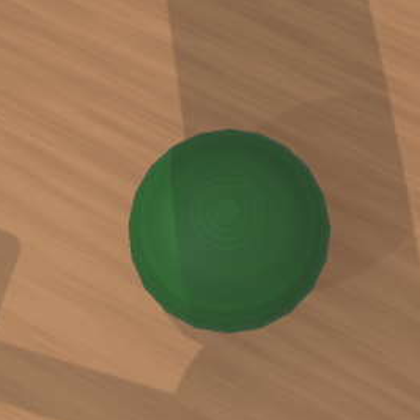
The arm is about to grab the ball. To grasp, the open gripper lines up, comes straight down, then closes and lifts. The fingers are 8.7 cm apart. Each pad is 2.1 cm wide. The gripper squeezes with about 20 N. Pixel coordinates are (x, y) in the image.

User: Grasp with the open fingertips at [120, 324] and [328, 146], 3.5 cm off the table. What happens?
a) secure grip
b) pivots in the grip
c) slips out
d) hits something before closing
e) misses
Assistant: a
